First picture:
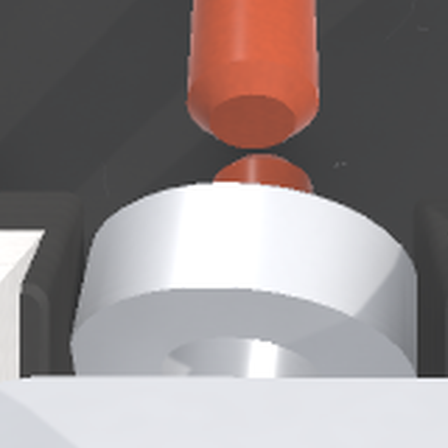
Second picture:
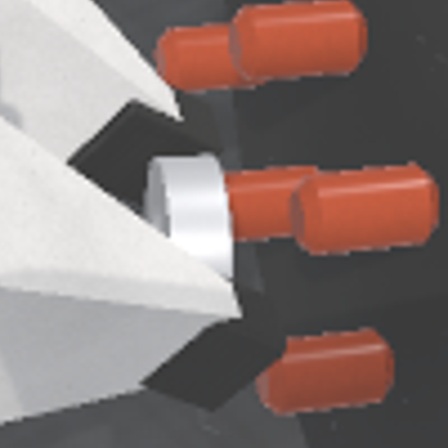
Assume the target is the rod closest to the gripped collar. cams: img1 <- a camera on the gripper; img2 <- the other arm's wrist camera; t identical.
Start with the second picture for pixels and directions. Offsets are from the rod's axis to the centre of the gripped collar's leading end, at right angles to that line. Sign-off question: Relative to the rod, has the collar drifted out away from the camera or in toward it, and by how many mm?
Out away from the camera, 4 mm
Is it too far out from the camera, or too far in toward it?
Too far out from the camera, 4 mm.
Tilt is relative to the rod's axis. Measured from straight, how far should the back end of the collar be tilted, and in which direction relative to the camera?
5°, toward the camera
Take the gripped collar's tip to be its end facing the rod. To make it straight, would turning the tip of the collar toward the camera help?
No
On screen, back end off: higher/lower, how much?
Higher, 3°
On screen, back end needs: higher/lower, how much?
Lower, 3°
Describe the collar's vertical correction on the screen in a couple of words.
Move it up
